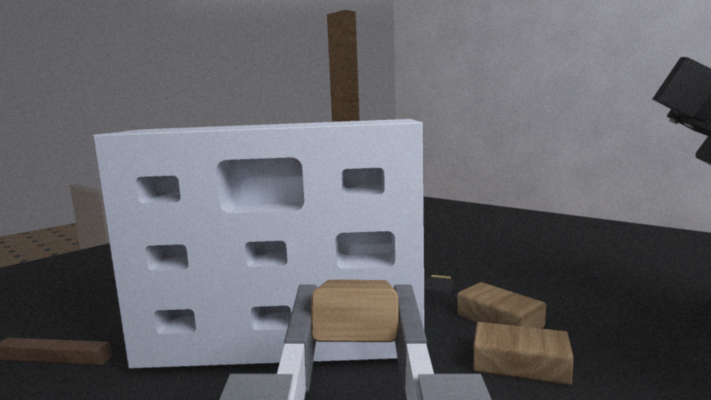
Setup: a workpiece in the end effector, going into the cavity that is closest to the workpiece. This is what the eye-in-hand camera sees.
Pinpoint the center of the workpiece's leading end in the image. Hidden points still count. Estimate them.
[357, 299]

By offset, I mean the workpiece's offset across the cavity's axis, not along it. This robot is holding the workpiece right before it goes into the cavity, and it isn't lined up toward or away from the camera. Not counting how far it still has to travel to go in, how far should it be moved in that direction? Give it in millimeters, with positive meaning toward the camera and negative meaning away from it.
+7 mm

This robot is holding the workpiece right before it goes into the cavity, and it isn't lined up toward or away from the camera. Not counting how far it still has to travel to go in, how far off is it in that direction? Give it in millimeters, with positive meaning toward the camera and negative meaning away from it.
-7 mm

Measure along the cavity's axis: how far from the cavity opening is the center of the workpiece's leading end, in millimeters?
41 mm

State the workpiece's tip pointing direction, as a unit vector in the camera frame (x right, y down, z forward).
[0.02, 0.11, 0.99]

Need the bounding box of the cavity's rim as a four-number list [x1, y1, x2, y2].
[335, 230, 395, 269]

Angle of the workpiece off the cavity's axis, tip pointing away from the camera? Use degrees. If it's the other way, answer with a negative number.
18.1

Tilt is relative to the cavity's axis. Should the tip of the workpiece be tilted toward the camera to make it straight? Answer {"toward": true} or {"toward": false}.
{"toward": true}

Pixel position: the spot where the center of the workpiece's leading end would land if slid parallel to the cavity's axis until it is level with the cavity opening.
[356, 265]

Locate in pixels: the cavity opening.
[365, 250]

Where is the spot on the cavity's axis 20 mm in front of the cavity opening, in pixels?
[366, 263]

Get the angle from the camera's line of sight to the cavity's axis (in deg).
17.9 deg

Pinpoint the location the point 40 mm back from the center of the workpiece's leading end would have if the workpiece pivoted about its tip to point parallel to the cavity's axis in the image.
[357, 352]
